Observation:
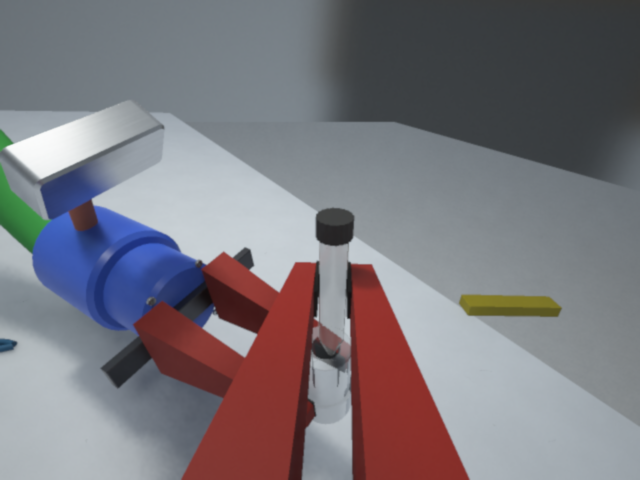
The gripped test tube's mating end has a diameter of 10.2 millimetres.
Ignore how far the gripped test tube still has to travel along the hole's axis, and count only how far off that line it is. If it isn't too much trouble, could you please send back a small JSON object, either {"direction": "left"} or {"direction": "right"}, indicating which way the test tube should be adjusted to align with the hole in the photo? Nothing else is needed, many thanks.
{"direction": "left"}
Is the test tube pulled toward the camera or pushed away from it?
pulled
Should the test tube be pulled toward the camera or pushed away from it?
pushed
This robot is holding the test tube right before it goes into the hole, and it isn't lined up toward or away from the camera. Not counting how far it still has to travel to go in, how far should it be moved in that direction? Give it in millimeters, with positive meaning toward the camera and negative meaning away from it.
-5 mm
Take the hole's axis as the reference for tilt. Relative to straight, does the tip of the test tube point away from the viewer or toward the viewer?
toward
